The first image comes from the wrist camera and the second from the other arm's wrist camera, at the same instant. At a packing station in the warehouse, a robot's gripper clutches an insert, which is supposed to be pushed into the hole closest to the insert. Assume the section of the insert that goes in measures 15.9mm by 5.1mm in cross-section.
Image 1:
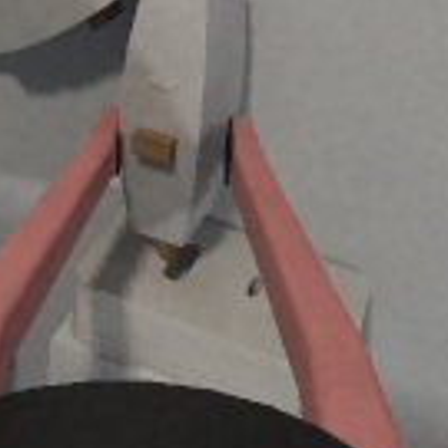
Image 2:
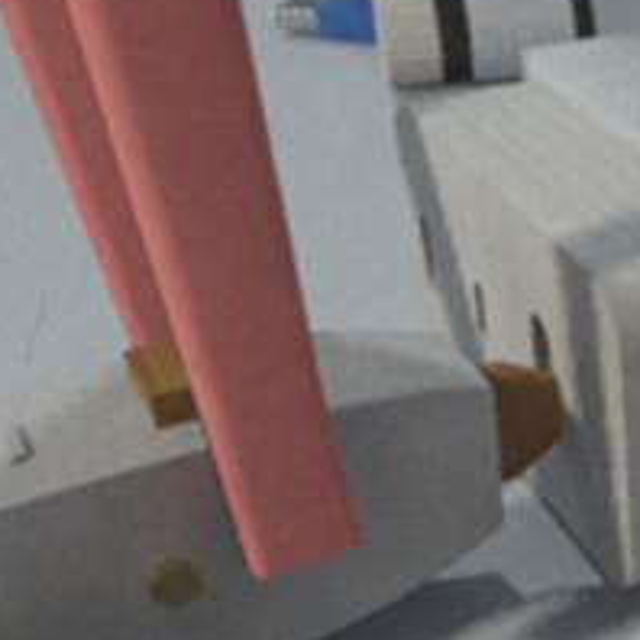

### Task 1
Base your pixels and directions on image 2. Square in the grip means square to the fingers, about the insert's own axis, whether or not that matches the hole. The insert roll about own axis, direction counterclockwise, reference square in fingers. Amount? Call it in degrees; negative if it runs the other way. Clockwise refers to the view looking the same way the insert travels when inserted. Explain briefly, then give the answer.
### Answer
Across its tip, its midline runs from (554, 373) to (557, 437)
Square in the fingers, that would run from (547, 369) to (563, 441)
So it's rolled about 22° clockwise
Answer: -22

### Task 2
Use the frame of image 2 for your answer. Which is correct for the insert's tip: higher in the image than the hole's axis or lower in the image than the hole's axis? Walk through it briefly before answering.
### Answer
Tip at (555, 405), hole at (542, 379)
Gap along the axis ≈ 0.2 mm
Pushed straight in, it lands at (557, 405)
Its miss has a component of 29.3 px toward the bottom of the picture
Scale that way ≈ 8.36 px/mm
Offset = 29.3 / 8.36 = 3.5 mm
Answer: Lower

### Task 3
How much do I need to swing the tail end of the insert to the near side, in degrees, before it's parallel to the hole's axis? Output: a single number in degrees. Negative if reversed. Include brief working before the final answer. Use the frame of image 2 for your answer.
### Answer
If it were straight, the insert would be seen about 72° from end-on
It's seen about 69° from end-on
Its tail end leans 72 - 69 = 3° to the near side, so its tip points to the far side
Answer: -3

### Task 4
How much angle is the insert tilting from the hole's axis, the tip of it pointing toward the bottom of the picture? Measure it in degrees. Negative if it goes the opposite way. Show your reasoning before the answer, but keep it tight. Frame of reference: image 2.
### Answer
Tip at (555, 405)
50 mm back along its center line: (124, 535)
If it were straight, that would be at (119, 525)
The difference has a component of 10.4 px toward the bottom of the picture
At about 9.67 px/mm, that's 10.4 / 9.67 = 1.1 mm
Its tail end leans asin(1.1 / 50) = 1° that way, so its tip points toward the top of the picture
Answer: -1

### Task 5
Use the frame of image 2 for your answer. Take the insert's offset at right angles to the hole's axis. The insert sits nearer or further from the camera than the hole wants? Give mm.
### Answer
Nearer, 2.7 mm.

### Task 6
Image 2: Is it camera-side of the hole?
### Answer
Yes.

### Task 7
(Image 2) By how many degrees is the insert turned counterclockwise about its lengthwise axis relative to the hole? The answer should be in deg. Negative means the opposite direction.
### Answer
-3
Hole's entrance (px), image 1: (182, 260)
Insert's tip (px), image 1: (170, 250)
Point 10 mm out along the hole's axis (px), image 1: (187, 230)
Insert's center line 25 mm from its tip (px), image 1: (177, 173)
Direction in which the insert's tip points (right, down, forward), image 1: [-0.09, 0.89, 0.45]
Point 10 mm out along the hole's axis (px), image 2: (465, 399)
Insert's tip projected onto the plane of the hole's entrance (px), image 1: (170, 251)
